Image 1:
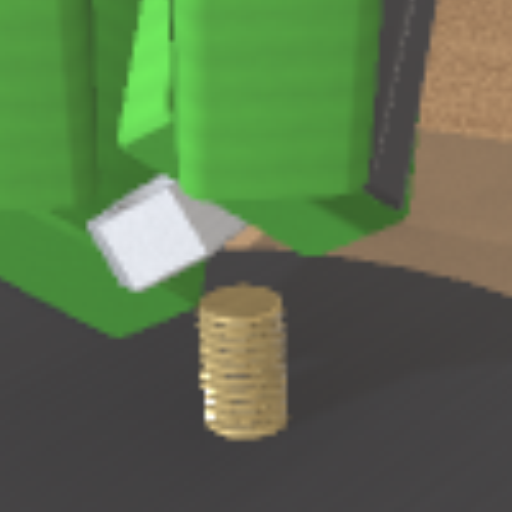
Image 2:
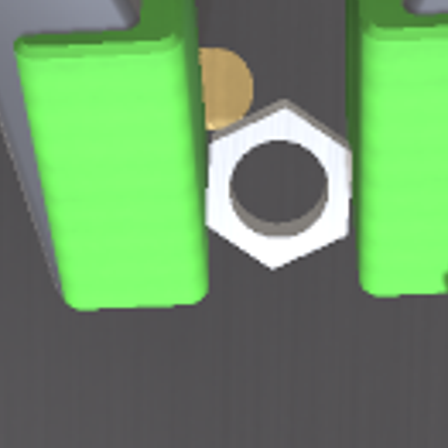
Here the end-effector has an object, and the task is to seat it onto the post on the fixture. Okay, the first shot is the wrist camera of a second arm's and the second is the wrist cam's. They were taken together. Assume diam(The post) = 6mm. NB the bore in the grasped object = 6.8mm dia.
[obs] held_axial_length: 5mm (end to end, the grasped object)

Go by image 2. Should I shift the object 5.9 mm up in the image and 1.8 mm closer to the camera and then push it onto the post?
No. Tilt the object's back end 8.8° up in the image and 29.6° farther from the camera, pivoting on its leading end. Then make that move, and guide it straight on.
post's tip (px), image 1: (239, 301)
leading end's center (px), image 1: (193, 254)
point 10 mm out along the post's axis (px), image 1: (231, 167)
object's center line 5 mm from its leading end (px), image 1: (154, 189)
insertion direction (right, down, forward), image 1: [0.08, 0.92, 0.38]
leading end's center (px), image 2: (278, 176)
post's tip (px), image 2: (220, 89)
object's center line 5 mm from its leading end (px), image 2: (279, 189)
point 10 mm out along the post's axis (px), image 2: (291, 91)
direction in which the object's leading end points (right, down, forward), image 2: [0.03, -0.24, 0.97]
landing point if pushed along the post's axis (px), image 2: (235, 171)
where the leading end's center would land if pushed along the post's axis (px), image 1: (198, 338)

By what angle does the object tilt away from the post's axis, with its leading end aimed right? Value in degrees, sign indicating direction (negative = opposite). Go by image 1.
26.8

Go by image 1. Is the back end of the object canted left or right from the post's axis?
left

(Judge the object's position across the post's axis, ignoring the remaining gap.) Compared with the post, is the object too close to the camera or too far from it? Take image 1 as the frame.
Too close

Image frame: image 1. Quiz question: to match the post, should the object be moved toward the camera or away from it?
Away from it
